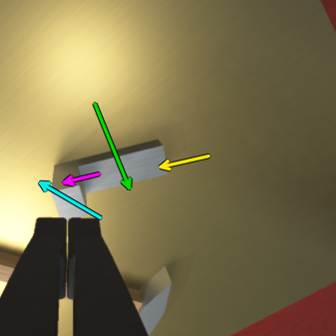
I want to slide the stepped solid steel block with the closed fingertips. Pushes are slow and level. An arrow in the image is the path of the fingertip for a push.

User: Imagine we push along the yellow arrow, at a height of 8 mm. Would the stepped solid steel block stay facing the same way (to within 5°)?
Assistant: Yes.
